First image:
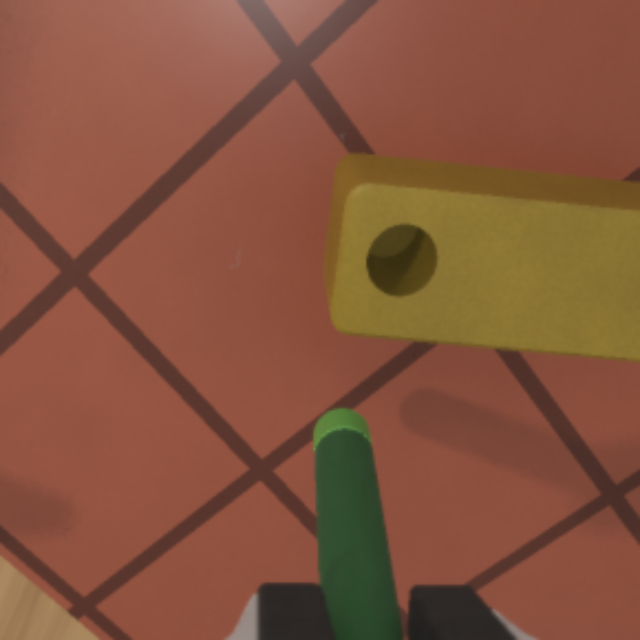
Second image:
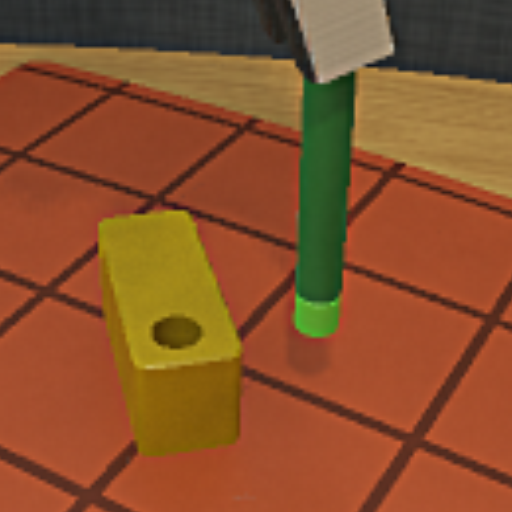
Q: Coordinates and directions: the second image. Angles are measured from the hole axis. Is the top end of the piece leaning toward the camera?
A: Yes
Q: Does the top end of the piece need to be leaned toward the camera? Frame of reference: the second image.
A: No
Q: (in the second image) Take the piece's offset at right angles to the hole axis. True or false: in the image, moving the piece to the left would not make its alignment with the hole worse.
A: True
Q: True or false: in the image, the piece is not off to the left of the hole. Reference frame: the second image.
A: True
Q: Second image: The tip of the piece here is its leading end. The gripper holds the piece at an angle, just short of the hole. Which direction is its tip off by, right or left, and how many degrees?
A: Right, 2 degrees
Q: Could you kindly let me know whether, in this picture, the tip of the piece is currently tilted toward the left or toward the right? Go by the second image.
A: The tip is tilted toward the right.
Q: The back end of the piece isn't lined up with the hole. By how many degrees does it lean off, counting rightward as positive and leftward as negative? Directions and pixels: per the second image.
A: -2°
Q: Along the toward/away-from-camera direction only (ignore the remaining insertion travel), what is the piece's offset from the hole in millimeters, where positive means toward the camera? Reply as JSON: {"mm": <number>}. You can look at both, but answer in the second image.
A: {"mm": -2.8}
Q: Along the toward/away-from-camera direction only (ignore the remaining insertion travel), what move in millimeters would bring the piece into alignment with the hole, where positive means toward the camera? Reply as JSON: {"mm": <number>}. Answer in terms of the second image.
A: {"mm": 2.8}
